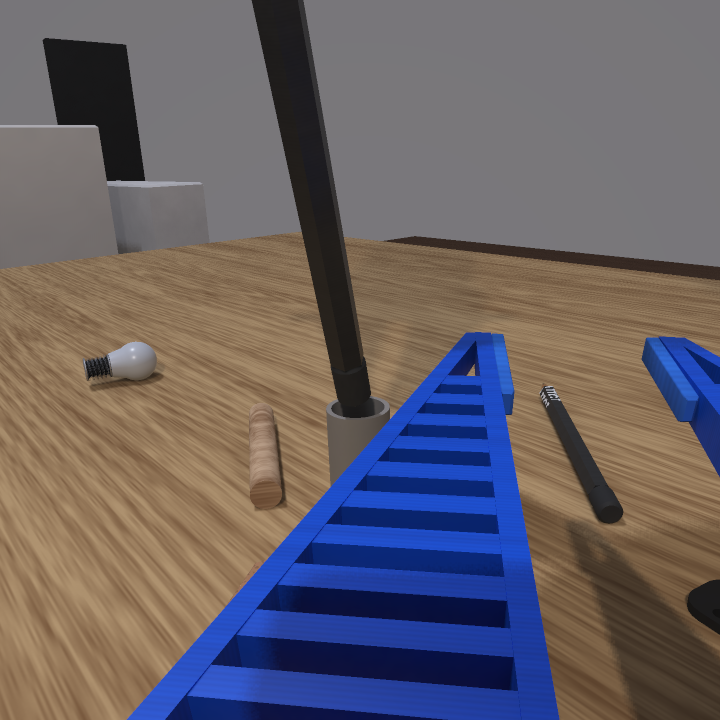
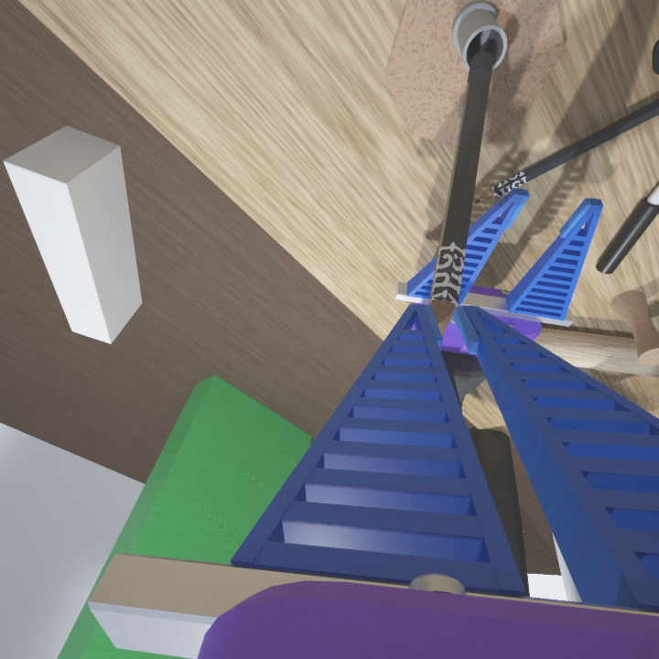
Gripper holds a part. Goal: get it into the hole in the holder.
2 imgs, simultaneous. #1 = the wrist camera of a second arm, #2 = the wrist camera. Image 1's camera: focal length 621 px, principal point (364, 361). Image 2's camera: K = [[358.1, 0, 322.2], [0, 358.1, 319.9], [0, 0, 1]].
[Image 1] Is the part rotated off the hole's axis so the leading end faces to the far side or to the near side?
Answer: Far side

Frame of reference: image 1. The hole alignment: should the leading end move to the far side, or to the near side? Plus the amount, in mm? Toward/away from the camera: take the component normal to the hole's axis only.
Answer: Far side, 2.6 mm

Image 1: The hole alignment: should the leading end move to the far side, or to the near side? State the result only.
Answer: Far side
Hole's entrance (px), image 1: (357, 407)
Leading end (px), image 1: (354, 397)
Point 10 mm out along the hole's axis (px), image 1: (356, 371)
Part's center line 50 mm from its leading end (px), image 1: (320, 221)
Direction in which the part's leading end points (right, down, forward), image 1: [0.13, 0.77, 0.63]
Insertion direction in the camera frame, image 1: [0.03, 0.95, 0.32]
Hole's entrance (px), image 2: (484, 51)
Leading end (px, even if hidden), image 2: (482, 61)
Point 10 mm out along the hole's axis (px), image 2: (487, 56)
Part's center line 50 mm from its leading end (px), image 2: (467, 151)
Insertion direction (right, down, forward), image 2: [0.19, -0.73, 0.66]
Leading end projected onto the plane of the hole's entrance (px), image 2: (481, 58)
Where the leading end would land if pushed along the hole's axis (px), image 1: (355, 411)
